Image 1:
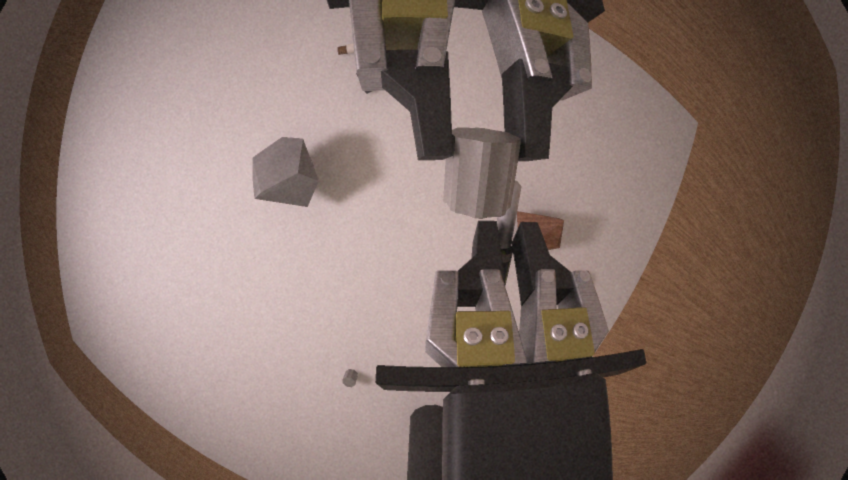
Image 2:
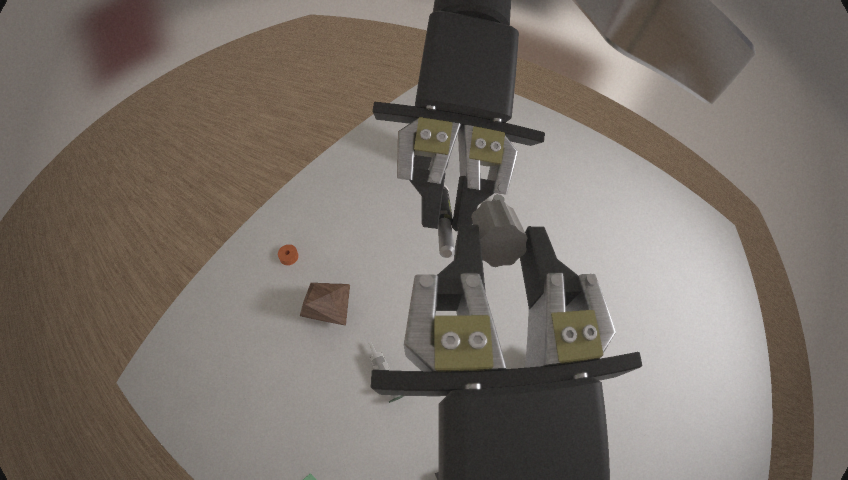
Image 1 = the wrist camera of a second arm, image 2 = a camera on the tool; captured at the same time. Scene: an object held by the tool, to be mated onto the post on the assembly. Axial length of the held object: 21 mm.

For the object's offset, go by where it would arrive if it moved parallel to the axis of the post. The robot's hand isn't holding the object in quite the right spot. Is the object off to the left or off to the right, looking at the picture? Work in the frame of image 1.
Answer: It's off to the left.

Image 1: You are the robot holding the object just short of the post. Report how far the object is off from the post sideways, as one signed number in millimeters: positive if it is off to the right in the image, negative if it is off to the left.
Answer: -11 mm

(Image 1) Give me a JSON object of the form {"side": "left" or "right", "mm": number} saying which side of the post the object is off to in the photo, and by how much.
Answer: {"side": "left", "mm": 11}

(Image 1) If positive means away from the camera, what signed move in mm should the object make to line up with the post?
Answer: +25 mm
